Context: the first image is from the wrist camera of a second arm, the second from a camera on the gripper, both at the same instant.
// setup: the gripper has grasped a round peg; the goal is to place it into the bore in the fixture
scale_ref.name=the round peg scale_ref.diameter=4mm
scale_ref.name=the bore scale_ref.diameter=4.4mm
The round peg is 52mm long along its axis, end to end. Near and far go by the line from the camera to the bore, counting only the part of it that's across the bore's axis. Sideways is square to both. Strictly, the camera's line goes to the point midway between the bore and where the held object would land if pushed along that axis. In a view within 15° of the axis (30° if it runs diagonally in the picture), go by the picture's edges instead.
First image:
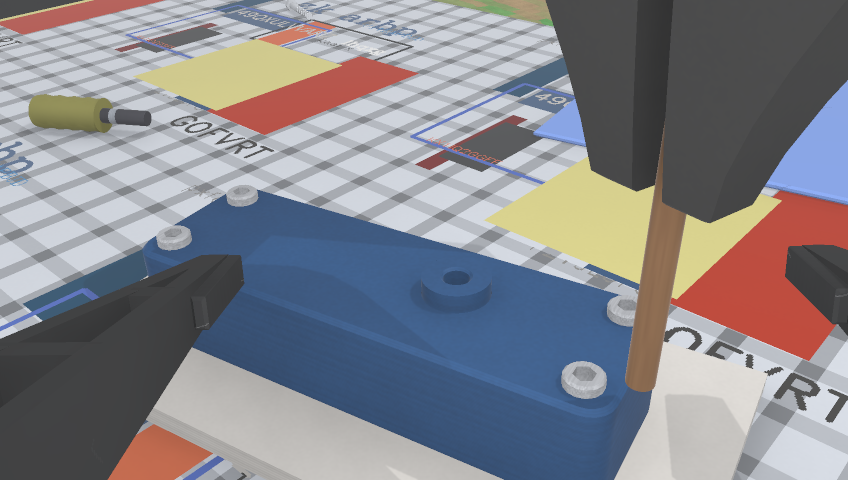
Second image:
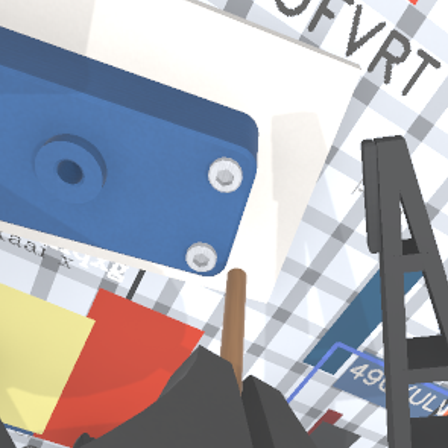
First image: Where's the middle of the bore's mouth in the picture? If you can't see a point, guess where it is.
[456, 275]
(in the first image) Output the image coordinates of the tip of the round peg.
[640, 381]
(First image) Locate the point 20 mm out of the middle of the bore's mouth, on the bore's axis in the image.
[456, 165]
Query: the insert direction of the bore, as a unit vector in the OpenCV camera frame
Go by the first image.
[0.02, 0.85, 0.52]
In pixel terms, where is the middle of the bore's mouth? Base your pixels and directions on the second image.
[69, 173]
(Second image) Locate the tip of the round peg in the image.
[236, 276]
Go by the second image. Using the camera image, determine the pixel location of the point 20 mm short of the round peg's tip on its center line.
[232, 340]
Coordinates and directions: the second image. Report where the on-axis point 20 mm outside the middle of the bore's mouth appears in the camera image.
[31, 229]
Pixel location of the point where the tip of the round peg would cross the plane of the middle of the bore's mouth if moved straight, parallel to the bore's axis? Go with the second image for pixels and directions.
[237, 274]
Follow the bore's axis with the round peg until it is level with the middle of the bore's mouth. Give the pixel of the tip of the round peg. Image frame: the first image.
[639, 384]
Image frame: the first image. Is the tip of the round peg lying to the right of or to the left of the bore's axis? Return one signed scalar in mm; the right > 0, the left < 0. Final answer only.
27.7
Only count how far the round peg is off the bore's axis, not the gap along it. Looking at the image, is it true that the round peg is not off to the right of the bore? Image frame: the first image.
No
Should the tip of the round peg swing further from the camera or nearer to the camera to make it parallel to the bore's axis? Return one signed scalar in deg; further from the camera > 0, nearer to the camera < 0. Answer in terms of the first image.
0
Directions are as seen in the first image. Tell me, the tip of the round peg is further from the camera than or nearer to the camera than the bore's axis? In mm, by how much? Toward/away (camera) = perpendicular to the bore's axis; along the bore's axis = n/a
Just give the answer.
Nearer, 22.8 mm
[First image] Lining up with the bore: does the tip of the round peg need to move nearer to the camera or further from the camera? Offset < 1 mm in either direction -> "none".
Further
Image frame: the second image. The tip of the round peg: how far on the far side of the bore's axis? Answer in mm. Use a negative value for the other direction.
8.7
